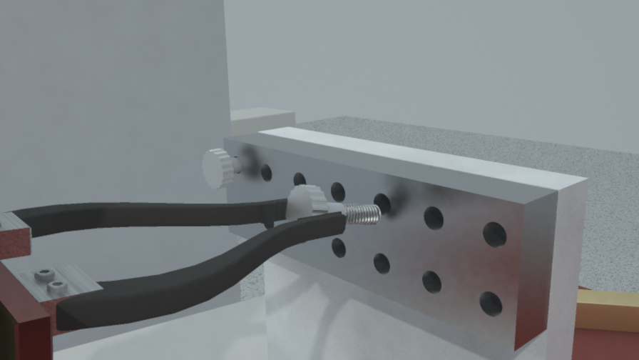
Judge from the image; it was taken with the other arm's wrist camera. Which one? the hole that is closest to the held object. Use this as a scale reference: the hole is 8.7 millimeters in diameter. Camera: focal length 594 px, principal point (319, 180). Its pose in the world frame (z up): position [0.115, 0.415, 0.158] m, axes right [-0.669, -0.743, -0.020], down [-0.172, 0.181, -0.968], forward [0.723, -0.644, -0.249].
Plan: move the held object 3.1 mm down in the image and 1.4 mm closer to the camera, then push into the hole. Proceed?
No. That move goes the wrong way. Swing the held object's tail end 16° down in the image and 5° closer to the camera, pivoting on its tip. Move the held object 3.1 mm up in the image and 1.4 mm closer to the camera. Then push it straight in.
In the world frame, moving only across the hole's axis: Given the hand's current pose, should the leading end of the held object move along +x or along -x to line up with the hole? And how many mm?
0.0 mm
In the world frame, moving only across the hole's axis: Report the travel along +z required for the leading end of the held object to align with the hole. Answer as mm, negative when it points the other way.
3.4
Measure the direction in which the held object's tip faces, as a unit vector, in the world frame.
[-0.20, -0.96, -0.21]
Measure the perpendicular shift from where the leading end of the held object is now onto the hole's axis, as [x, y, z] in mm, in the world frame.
[0.0, 0.0, 3.4]
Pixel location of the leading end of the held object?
(375, 215)
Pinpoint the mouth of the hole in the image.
(382, 204)
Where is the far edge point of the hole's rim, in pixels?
(374, 206)
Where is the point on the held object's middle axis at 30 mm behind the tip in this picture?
(306, 212)
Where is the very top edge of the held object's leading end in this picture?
(374, 205)
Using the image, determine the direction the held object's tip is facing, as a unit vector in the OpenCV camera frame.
[0.85, 0.06, 0.53]
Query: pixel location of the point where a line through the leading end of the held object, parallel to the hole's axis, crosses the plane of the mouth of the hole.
(381, 212)
